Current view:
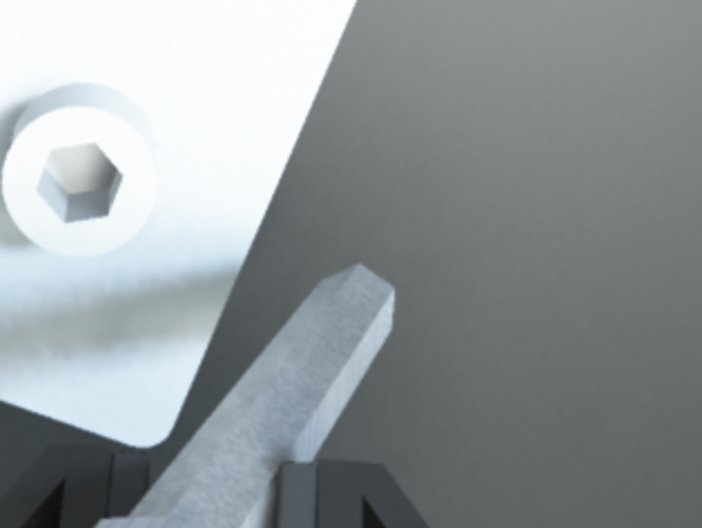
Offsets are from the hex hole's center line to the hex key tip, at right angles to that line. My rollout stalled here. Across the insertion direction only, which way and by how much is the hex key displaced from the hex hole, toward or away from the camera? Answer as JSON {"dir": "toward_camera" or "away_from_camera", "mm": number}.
{"dir": "away_from_camera", "mm": 14.2}
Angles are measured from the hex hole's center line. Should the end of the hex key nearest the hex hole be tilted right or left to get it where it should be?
left
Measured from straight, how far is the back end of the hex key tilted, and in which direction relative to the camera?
8°, toward the camera
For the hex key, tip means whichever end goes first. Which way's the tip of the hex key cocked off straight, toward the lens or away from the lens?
Away
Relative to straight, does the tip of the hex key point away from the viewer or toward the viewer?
away
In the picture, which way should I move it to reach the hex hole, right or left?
left
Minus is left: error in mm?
24.2 mm
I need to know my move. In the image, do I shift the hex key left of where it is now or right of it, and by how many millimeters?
Left of it, 24.2 mm
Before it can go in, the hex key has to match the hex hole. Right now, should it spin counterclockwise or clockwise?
clockwise
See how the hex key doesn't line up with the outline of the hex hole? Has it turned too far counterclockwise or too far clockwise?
counterclockwise
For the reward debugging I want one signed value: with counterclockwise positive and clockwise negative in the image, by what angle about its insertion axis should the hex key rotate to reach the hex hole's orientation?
-19°
